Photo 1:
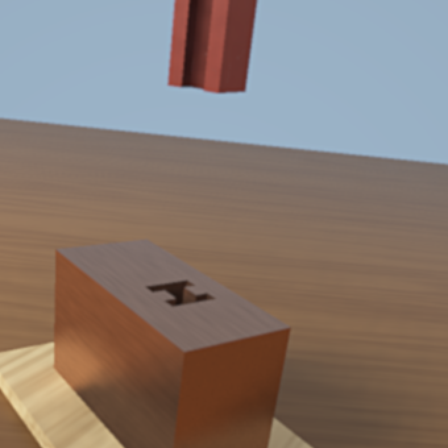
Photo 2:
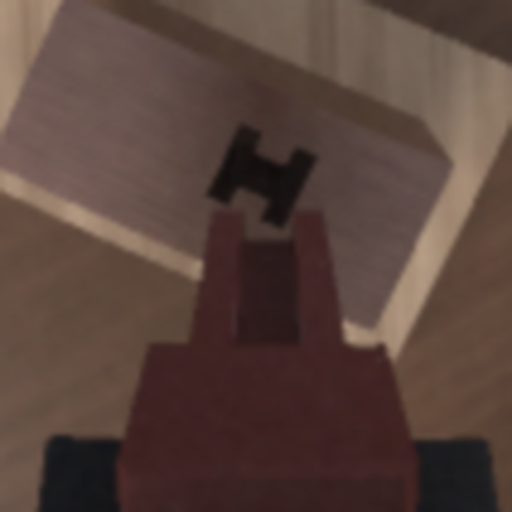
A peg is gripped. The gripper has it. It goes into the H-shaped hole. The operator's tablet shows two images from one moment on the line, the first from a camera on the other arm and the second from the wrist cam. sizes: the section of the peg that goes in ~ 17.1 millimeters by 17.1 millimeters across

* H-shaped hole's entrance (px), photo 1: [180, 292]
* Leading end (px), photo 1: [207, 88]
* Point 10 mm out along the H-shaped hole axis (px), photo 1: [183, 265]
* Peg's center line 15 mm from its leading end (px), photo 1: [213, 33]
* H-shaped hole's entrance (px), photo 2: [261, 176]
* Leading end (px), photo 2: [267, 262]
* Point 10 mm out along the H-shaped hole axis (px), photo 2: [261, 188]
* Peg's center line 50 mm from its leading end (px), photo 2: [267, 385]
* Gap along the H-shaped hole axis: 65.6 mm
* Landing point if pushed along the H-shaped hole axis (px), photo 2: [265, 168]
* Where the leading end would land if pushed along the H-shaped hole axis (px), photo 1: [184, 291]
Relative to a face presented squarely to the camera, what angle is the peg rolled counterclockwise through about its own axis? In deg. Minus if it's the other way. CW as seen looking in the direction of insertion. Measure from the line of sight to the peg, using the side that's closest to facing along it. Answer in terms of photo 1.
-29.6
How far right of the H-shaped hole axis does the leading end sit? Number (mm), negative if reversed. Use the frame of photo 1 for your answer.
1.5
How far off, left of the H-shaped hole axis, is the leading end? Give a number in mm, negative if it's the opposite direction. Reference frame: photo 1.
-1.5
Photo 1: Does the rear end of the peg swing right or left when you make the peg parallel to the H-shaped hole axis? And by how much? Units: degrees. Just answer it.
Right, 0.2°
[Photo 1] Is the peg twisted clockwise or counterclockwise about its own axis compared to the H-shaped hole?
Counterclockwise
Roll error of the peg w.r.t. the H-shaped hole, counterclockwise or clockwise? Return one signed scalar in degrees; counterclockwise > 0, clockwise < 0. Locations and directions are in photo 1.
24.1
